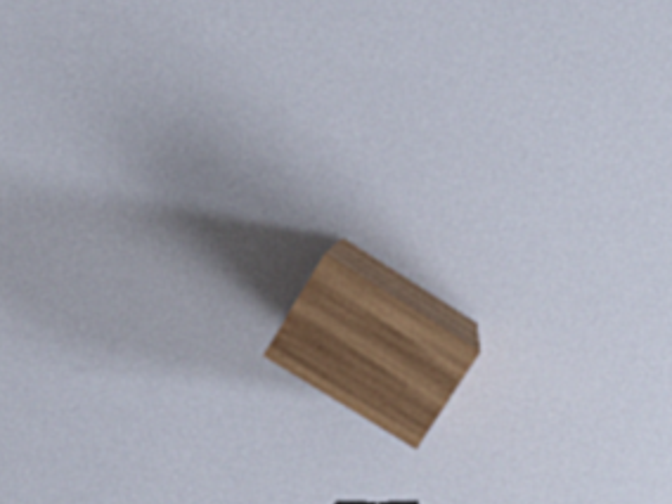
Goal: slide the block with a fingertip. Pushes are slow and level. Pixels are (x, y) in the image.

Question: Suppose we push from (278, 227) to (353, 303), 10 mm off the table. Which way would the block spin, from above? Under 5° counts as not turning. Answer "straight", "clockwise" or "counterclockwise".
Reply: straight
